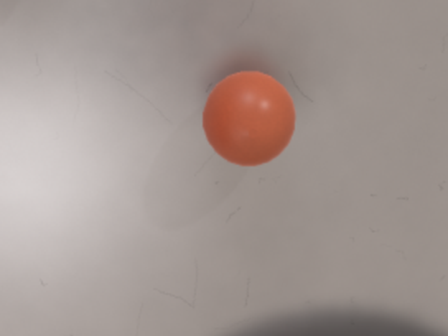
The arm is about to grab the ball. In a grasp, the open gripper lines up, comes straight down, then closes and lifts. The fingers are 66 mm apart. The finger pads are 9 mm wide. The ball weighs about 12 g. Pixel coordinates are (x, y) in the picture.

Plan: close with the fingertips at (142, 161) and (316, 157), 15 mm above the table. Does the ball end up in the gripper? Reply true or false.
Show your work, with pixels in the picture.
Way in: clear.
The fingers overlap it by 14 mm from their tips.
They meet a corner or a slope.
That's too steep for friction to hold.
Answer: false
